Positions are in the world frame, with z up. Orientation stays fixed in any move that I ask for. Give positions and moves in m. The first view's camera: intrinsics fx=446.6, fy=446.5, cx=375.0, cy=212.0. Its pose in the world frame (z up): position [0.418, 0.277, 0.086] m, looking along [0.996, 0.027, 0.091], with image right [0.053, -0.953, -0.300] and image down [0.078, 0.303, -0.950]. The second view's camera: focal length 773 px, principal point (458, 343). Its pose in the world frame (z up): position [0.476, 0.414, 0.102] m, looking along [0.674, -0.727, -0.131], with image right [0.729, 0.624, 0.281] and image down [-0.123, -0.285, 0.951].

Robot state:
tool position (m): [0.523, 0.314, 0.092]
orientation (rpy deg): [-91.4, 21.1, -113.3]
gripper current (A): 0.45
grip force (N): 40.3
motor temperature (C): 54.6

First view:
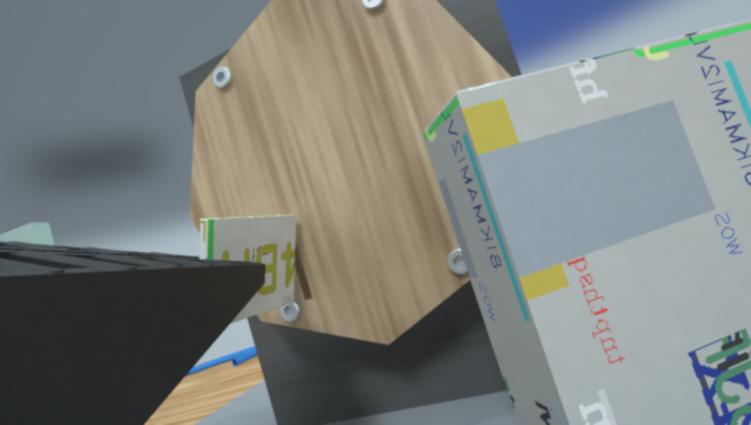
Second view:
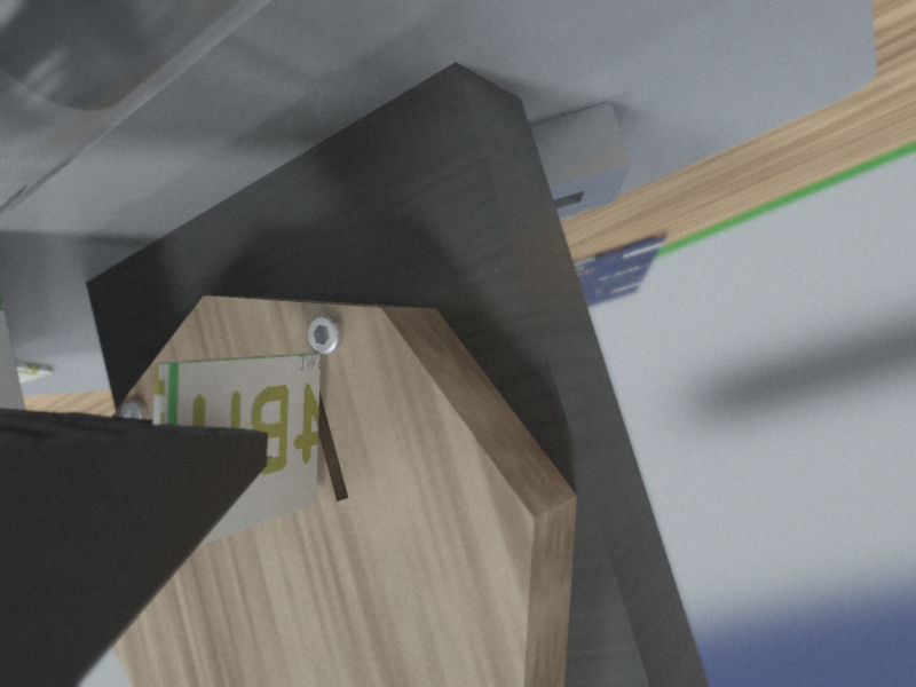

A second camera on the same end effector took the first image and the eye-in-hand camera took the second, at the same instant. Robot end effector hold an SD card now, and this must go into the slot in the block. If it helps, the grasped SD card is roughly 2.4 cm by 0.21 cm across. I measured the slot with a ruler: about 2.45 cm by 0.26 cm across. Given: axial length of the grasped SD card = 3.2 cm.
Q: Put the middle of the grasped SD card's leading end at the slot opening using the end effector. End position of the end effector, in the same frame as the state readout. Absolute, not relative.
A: [0.525, 0.313, 0.092]
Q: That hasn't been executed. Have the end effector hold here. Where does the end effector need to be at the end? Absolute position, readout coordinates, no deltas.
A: [0.523, 0.314, 0.092]
